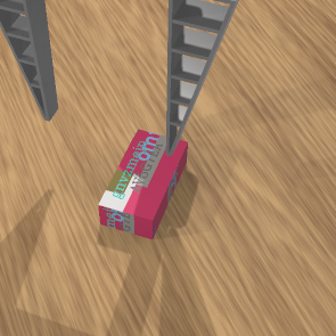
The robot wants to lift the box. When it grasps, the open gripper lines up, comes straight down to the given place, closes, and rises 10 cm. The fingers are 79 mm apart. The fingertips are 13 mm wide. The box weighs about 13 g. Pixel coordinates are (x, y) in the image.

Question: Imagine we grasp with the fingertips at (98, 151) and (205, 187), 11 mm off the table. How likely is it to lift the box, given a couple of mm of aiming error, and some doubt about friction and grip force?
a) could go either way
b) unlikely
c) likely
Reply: c
